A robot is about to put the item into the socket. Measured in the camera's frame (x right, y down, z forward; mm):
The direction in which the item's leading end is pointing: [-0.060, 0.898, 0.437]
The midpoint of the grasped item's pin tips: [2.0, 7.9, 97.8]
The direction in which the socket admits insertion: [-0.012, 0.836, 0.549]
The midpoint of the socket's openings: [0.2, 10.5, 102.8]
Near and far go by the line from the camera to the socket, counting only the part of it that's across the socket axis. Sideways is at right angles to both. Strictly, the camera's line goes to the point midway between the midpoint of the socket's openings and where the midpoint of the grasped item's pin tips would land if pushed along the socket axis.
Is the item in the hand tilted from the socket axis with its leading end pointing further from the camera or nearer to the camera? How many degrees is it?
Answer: nearer, 7.4 degrees
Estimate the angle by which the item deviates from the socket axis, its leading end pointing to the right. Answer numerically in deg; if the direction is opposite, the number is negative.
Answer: -2.6
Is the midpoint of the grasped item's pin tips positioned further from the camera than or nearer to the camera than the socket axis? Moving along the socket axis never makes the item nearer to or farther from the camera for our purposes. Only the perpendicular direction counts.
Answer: nearer
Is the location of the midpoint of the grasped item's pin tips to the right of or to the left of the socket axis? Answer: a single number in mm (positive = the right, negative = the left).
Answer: 1.8
